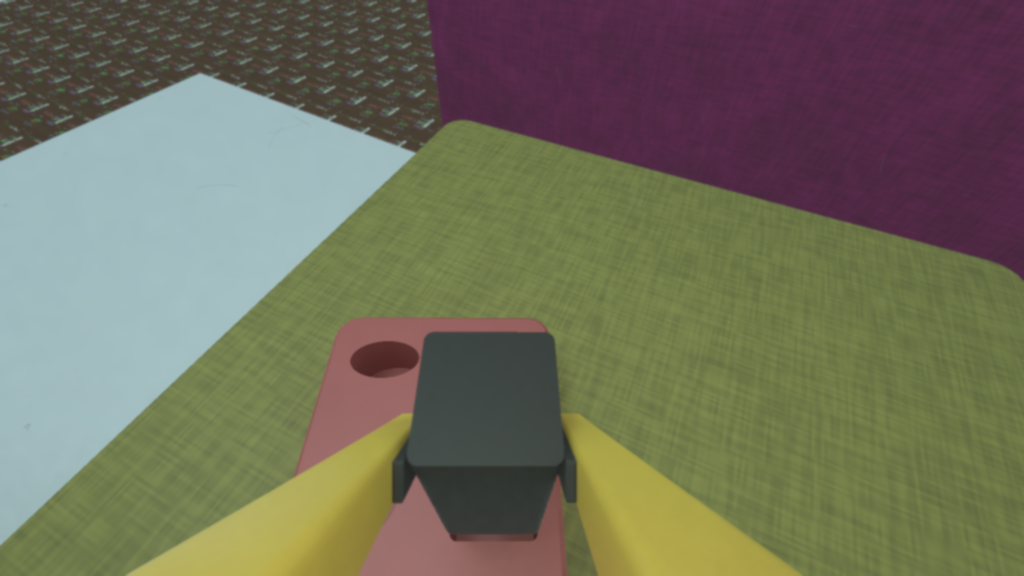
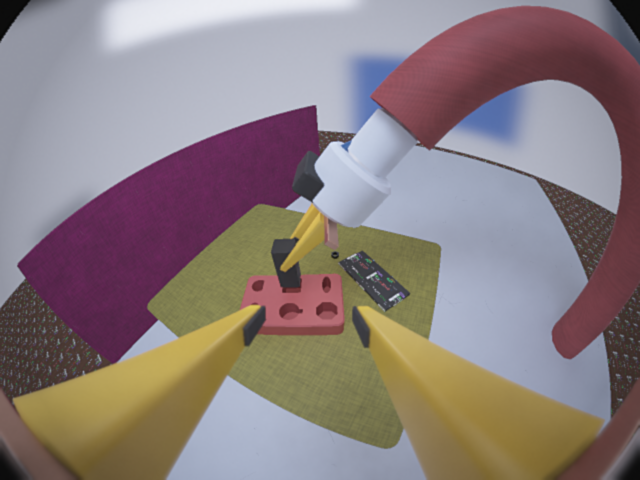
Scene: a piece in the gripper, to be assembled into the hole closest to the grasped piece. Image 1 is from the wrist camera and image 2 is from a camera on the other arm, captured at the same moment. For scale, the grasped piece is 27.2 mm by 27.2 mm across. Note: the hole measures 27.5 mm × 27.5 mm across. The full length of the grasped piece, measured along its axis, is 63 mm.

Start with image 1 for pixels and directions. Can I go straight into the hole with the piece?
Yes. It's lined up and straight, so push it straight in.
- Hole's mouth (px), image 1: (494, 493)
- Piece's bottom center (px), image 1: (493, 483)
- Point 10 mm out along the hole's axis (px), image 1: (493, 484)
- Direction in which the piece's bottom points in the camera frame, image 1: [-0.02, 0.63, 0.77]
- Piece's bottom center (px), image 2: (290, 280)
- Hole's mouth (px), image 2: (292, 285)
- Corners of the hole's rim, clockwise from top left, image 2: (283, 278), (302, 278), (300, 292), (281, 292)
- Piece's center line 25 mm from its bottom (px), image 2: (287, 267)
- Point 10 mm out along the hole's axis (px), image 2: (291, 280)
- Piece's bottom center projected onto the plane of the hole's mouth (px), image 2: (292, 285)
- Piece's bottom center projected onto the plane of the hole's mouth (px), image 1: (494, 493)

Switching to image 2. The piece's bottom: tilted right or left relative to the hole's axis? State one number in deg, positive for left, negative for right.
-0.5
